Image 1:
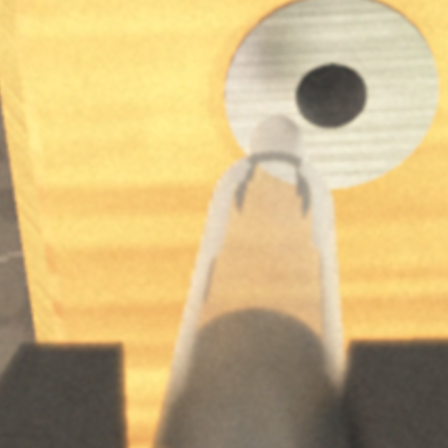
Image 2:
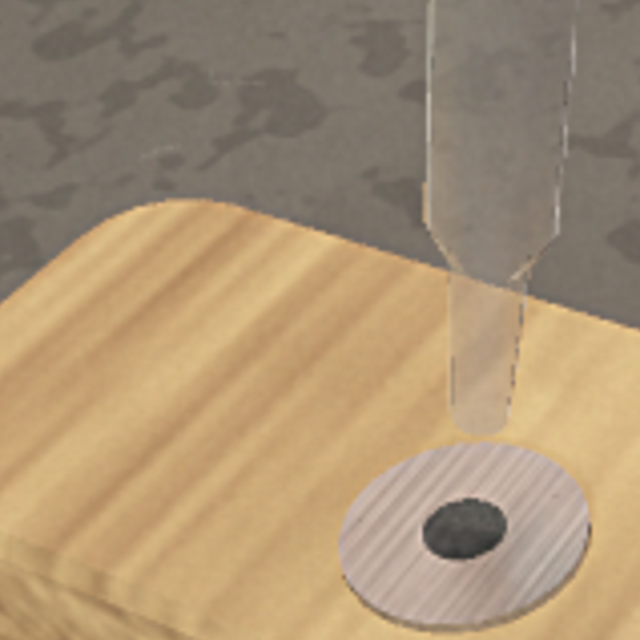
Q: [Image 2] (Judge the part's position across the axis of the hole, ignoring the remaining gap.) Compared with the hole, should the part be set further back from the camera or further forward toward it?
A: Further forward
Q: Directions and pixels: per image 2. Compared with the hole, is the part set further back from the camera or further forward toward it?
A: Further back
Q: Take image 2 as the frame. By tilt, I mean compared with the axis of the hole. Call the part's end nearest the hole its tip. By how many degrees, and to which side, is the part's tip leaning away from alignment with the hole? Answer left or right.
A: 11 degrees, left
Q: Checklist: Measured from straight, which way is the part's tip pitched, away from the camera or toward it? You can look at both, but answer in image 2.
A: The tip is pitched 5° away from the camera.
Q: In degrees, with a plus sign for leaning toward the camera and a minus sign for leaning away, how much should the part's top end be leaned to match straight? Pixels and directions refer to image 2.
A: -5°
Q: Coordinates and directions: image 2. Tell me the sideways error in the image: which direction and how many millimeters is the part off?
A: Right, 3.2 mm
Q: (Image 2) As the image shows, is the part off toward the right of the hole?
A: Yes
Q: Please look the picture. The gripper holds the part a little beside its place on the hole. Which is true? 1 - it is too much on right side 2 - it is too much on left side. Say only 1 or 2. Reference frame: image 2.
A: 1
